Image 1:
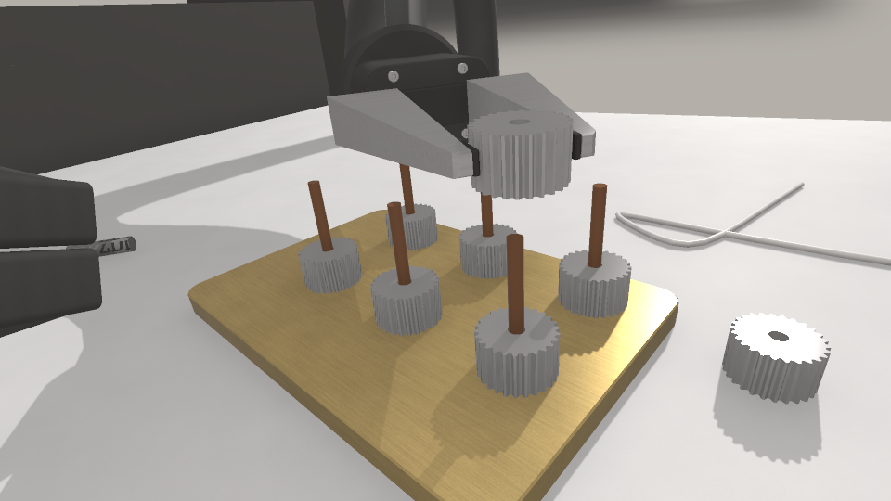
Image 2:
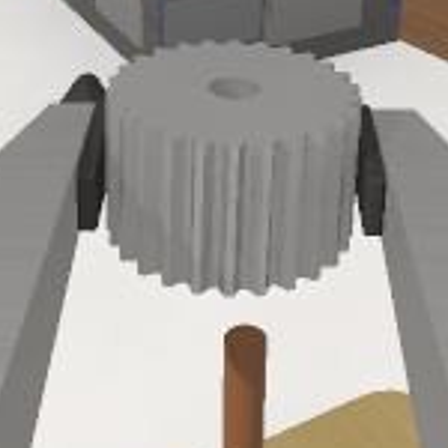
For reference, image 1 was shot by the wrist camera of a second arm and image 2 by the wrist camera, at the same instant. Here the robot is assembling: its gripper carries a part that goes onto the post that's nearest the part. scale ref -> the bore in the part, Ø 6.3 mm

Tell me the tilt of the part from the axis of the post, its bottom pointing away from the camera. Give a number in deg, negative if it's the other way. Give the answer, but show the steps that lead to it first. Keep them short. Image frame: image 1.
If it were straight, the part would be seen about 72° from end-on
It's seen about 69° from end-on
Its back end leans 72 - 69 = 3° towards the camera, so its bottom points away from the camera
Answer: 3
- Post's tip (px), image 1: (514, 237)
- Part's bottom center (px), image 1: (519, 180)
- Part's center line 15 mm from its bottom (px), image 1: (519, 131)
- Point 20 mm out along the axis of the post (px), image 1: (513, 176)
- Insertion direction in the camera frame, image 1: [0.08, 0.90, 0.44]
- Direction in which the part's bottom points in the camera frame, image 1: [0.09, 0.87, 0.48]
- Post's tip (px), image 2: (245, 339)
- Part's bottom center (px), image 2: (229, 222)
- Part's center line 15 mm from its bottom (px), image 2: (233, 110)
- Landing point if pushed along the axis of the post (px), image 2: (226, 344)
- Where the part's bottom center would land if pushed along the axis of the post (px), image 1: (520, 234)
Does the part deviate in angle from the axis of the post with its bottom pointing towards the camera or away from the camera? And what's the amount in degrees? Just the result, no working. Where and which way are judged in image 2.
Towards, 3°
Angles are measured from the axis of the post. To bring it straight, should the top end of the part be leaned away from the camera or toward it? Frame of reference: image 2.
Lean it 3 degrees toward the camera.
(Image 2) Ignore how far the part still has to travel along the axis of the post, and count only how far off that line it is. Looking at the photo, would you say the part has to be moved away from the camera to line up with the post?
Yes
